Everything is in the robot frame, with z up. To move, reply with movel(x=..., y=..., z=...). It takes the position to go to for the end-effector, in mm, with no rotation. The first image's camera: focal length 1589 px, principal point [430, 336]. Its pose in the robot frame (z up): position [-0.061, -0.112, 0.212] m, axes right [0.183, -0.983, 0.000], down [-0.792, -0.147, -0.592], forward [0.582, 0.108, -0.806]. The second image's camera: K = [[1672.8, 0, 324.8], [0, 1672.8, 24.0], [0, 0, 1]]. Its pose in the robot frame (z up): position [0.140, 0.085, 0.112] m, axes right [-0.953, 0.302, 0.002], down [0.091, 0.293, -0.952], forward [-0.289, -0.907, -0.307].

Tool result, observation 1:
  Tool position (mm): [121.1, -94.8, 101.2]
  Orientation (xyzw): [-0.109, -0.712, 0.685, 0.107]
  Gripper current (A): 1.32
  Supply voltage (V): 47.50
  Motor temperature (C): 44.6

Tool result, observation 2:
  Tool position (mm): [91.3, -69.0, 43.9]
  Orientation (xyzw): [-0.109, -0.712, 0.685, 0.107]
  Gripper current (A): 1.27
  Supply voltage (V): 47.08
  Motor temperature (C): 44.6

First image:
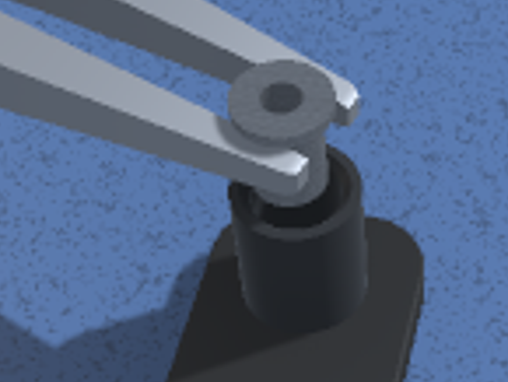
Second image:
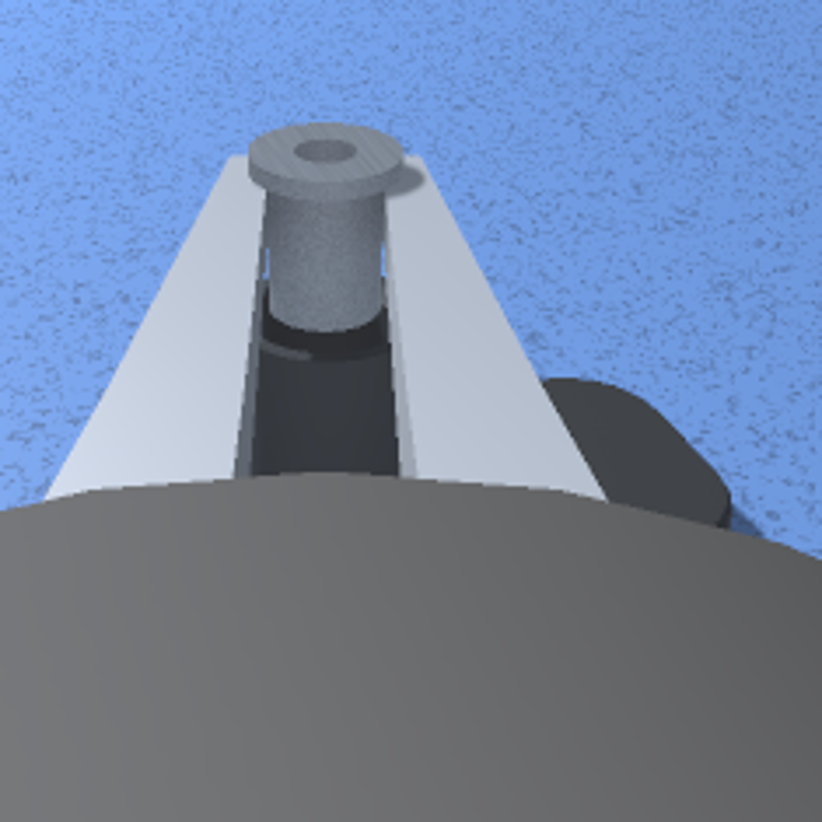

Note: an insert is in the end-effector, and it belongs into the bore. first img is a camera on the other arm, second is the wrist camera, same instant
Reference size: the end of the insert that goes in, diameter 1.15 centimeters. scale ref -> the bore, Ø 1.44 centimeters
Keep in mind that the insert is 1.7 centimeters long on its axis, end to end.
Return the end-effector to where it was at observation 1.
movel(x=121.1, y=-94.8, z=101.2)
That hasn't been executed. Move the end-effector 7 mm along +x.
movel(x=98.3, y=-69.0, z=43.9)
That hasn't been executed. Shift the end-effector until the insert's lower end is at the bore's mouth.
movel(x=90.6, y=-69.9, z=42.5)
